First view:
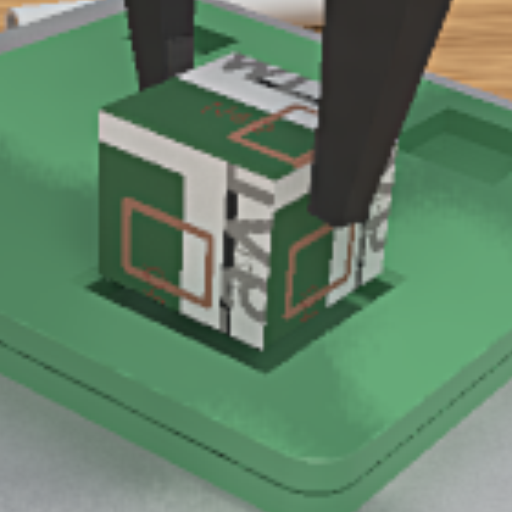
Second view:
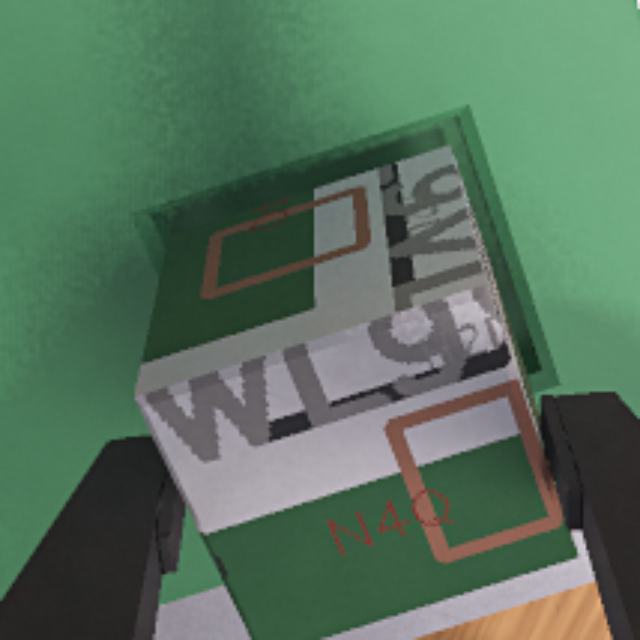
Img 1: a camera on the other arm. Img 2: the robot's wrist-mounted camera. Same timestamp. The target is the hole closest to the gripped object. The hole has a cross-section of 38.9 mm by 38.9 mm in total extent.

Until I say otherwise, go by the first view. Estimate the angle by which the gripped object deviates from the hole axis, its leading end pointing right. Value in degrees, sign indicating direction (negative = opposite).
0

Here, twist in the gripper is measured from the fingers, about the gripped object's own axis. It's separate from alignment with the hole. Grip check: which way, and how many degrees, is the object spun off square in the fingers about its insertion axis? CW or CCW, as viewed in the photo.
CCW 15°

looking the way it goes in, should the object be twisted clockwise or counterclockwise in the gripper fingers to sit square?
clockwise
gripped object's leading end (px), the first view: (242, 276)
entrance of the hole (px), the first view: (242, 279)
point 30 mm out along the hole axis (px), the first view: (252, 119)
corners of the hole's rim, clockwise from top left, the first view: (81, 280), (223, 205), (395, 277), (264, 366)
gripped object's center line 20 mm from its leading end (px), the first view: (249, 171)
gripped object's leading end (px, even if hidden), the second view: (355, 306)
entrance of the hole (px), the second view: (355, 303)
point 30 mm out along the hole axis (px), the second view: (366, 472)
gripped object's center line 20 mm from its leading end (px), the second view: (362, 411)
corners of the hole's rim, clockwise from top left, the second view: (148, 221), (459, 120), (545, 378), (260, 470)
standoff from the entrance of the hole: 1 mm
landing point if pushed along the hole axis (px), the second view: (355, 303)
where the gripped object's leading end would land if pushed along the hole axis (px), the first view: (242, 279)
